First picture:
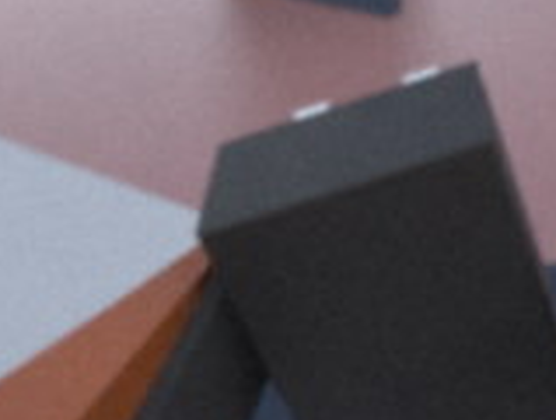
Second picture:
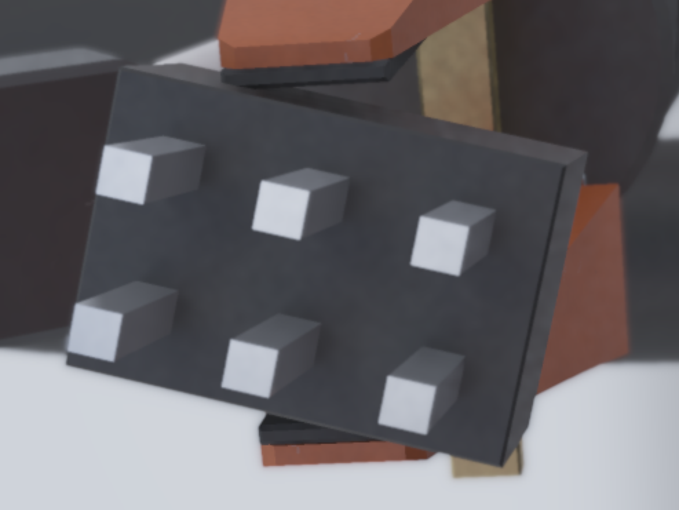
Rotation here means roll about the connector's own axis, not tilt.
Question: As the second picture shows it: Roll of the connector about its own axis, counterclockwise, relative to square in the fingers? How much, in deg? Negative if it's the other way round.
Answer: -15
